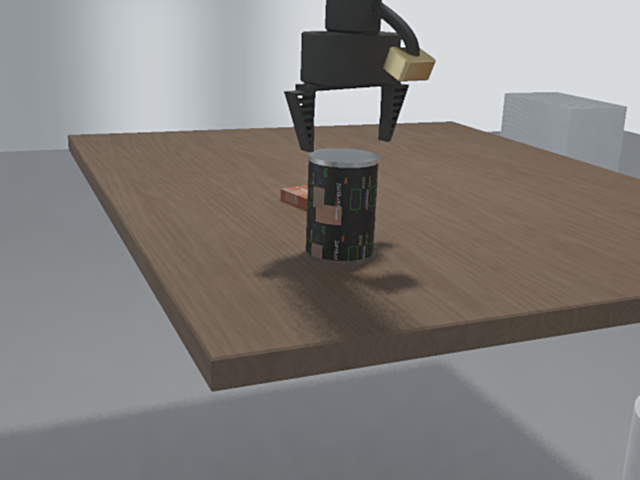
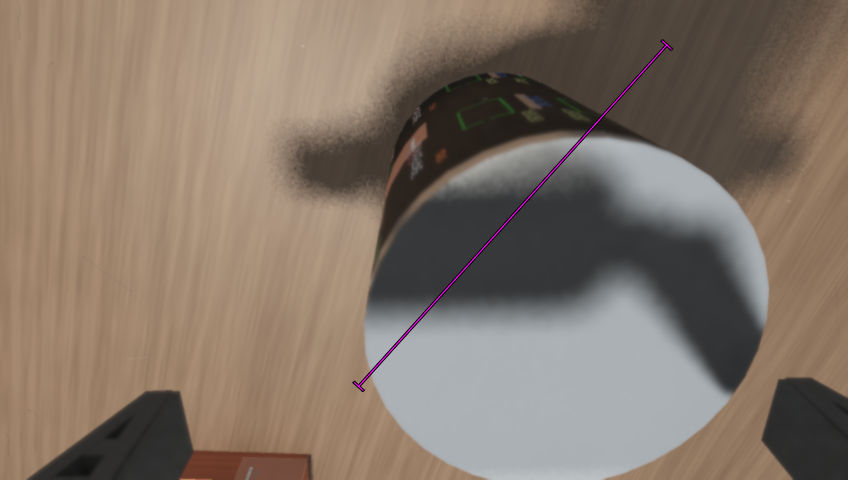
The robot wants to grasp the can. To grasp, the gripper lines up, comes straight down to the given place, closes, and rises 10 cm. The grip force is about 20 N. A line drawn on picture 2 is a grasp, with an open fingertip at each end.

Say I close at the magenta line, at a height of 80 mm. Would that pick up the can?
Yes
